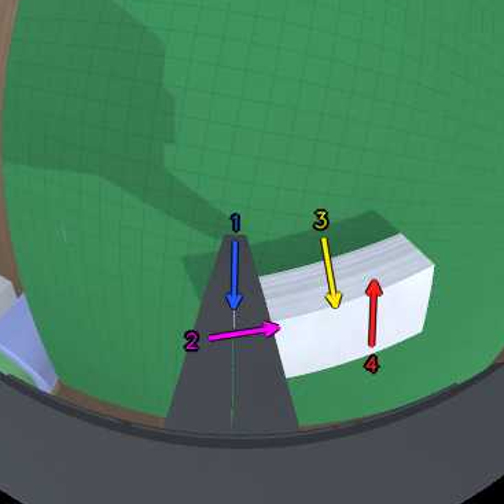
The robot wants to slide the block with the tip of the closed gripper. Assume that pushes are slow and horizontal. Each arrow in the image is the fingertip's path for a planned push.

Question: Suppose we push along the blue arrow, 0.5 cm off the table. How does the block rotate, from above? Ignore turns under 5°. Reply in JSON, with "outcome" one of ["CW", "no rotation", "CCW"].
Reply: {"outcome": "CCW"}

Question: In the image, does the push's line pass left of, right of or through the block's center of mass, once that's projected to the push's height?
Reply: Left of it

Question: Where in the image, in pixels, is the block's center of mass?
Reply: (334, 315)

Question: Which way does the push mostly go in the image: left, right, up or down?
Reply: down

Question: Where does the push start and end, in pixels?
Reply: From (235, 242) to (233, 306)
